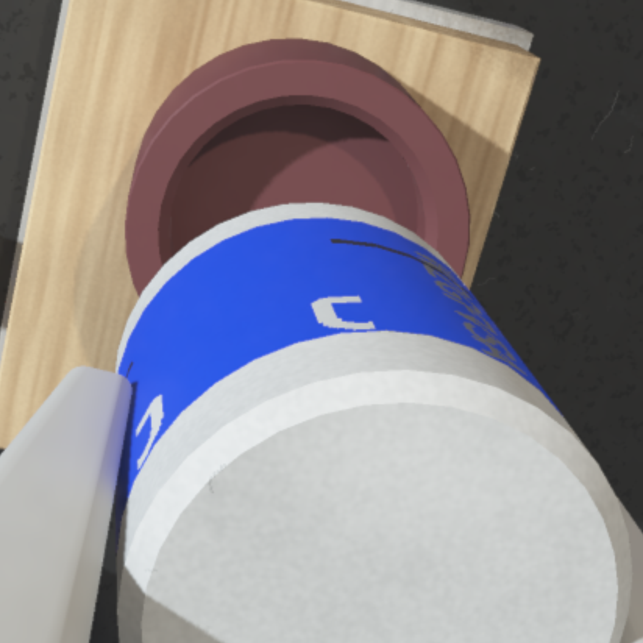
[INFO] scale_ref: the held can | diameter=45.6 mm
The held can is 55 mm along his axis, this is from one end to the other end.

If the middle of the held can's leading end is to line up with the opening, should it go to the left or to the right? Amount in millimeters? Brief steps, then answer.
Leading end at (300, 379), opening at (298, 236)
Gap along the axis ≈ 87.3 mm
Pushed straight in, it lands at (268, 209)
Its miss has a component of 29.7 px to the left
Scale that way ≈ 5.49 px/mm
Offset = 29.7 / 5.49 = 5.4 mm
=> 5.4 mm right
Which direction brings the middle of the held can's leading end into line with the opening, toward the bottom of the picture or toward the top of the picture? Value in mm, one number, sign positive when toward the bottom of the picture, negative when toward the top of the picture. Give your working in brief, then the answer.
Leading end at (300, 379), opening at (298, 236)
Gap along the axis ≈ 87.3 mm
Pushed straight in, it lands at (268, 209)
Its miss has a component of 27.4 px toward the top of the picture
Scale that way ≈ 5.37 px/mm
Offset = 27.4 / 5.37 = 5.1 mm
=> +5.1
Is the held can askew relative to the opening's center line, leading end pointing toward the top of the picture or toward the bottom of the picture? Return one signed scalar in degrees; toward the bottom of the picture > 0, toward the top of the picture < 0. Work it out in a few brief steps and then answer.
Leading end at (300, 379)
50 mm back along its center line: (372, 590)
If it were straight, that would be at (338, 576)
The difference has a component of 15.7 px toward the bottom of the picture
At about 9.87 px/mm, that's 15.7 / 9.87 = 1.6 mm
Its tail end leans asin(1.6 / 50) = 2° that way, so its leading end points toward the top of the picture
=> -2
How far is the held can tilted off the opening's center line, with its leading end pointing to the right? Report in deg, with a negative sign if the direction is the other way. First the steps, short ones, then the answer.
Leading end at (300, 379)
50 mm back along its center line: (372, 590)
If it were straight, that would be at (338, 576)
The difference has a component of 34.4 px to the right
At about 11.14 px/mm, that's 34.4 / 11.14 = 3.1 mm
Its tail end leans asin(3.1 / 50) = 4° that way, so its leading end points to the left
=> -4
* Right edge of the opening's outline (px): (426, 234)
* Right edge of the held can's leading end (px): (466, 372)
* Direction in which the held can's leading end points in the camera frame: [-0.11, -0.39, 0.92]
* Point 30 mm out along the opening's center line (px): (310, 283)
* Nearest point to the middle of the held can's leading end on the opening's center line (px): (344, 416)
